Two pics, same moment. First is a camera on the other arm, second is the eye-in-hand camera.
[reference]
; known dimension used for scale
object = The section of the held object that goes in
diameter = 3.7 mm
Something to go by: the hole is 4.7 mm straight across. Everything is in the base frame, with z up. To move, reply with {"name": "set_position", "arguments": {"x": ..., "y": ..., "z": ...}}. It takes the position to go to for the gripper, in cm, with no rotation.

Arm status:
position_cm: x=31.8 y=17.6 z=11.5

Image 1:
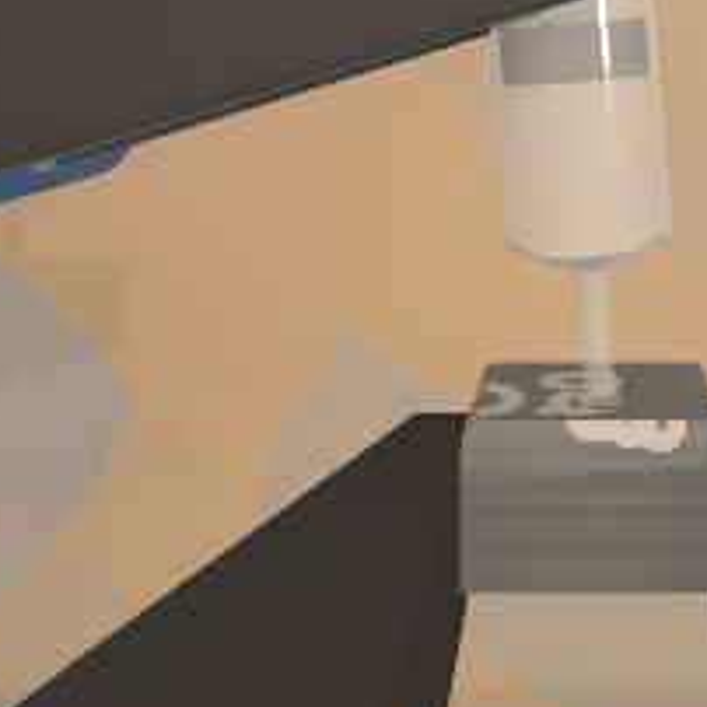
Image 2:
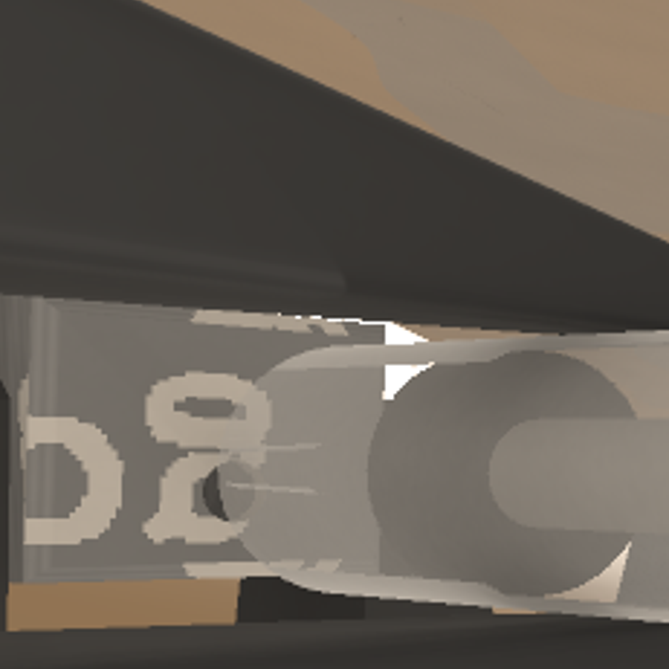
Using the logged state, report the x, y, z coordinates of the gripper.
x=31.8 y=17.6 z=11.5
